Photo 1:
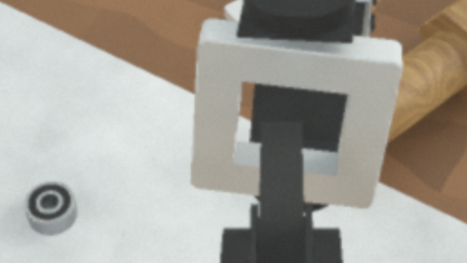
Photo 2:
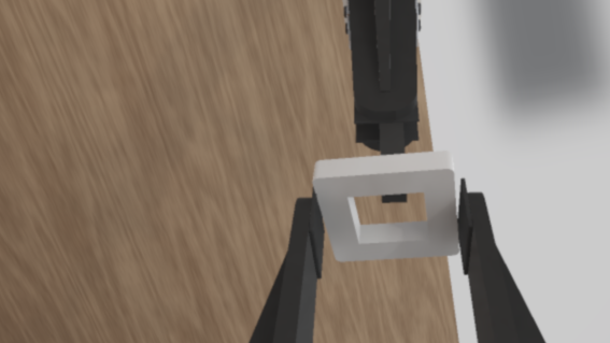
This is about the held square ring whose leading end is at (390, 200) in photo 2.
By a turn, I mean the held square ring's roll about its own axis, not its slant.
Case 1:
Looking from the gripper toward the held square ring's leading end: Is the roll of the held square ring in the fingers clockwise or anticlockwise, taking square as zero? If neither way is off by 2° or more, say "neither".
anticlockwise
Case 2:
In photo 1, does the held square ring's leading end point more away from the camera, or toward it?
toward
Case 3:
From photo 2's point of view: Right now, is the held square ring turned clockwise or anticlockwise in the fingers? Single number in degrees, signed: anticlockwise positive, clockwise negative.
5
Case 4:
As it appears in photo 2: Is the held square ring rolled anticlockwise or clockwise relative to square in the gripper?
anticlockwise
